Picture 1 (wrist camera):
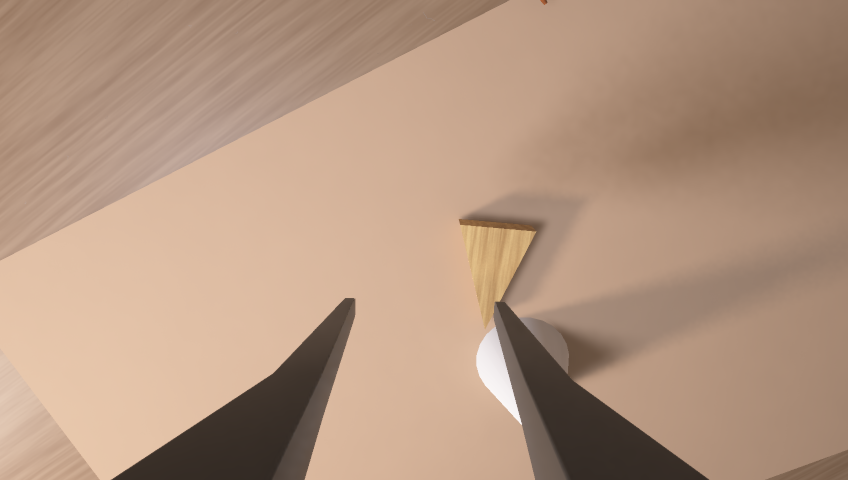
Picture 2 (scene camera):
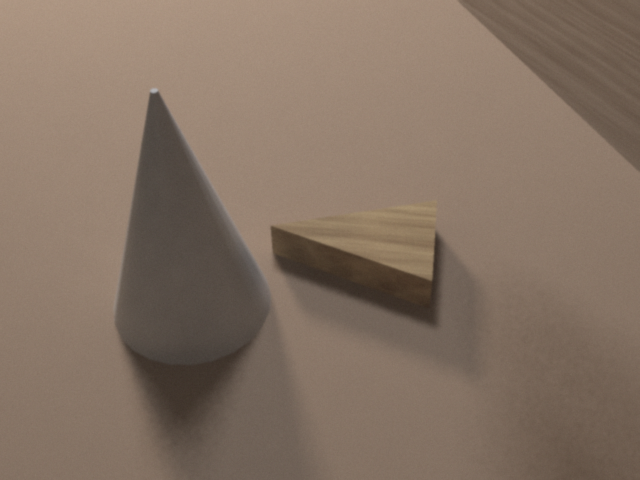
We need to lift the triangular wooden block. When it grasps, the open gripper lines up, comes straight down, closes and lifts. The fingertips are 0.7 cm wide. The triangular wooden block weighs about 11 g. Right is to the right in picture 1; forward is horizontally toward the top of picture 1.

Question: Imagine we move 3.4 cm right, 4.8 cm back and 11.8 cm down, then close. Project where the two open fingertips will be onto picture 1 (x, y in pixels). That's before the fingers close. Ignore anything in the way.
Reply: (446, 305) and (525, 307)

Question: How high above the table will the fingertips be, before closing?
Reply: 0.5 cm

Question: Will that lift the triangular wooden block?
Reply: Yes

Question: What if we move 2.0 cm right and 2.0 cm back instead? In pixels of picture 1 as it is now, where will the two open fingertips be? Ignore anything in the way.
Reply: (416, 360) and (551, 363)

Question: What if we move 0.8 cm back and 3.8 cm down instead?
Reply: (369, 288) and (482, 291)

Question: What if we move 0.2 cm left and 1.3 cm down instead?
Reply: (353, 291) and (482, 294)

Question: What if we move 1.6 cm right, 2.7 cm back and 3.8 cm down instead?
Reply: (407, 331) and (518, 334)
